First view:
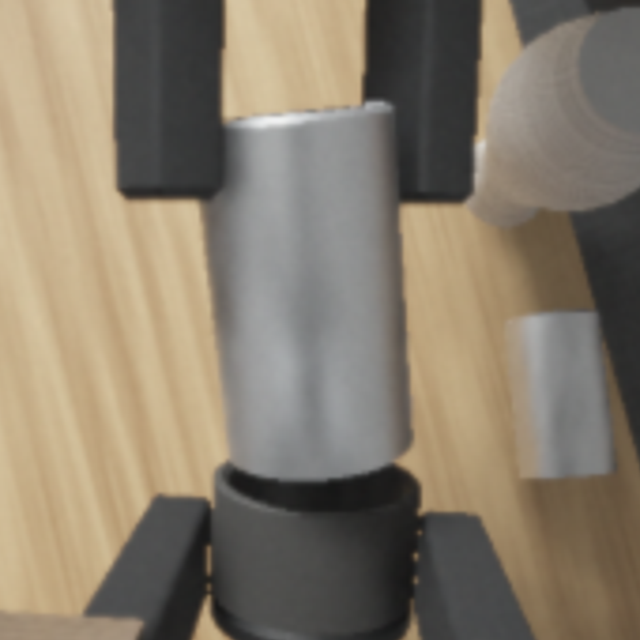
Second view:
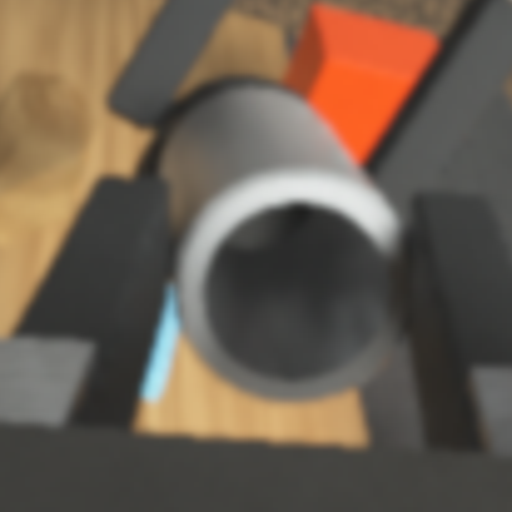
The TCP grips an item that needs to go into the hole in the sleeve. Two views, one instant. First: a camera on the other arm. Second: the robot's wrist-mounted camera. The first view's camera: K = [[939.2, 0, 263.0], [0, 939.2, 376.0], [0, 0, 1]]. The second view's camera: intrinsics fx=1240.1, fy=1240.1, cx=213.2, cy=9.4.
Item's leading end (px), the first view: (319, 443)
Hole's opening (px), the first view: (316, 476)
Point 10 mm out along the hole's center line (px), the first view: (320, 418)
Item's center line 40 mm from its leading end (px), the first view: (296, 180)
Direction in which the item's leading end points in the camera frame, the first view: [0.10, 0.95, 0.28]
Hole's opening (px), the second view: (233, 202)
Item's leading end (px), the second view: (252, 179)
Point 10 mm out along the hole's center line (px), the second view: (229, 220)
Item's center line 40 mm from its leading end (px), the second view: (286, 264)
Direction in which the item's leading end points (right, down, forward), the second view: [-0.07, -0.13, 0.99]
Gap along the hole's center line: 7.9 mm
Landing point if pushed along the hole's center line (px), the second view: (254, 166)
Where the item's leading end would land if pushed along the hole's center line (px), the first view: (317, 491)

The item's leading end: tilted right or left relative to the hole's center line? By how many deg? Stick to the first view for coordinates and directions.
Right, 8°

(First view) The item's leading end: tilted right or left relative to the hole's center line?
Right

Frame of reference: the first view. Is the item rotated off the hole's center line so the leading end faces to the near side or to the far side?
Far side

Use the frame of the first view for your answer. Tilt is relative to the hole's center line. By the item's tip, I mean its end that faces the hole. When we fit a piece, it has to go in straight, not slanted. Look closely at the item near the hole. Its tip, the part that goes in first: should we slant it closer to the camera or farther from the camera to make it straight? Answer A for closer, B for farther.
A

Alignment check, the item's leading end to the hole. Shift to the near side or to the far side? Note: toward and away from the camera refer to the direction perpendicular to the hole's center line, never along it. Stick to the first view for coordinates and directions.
Far side
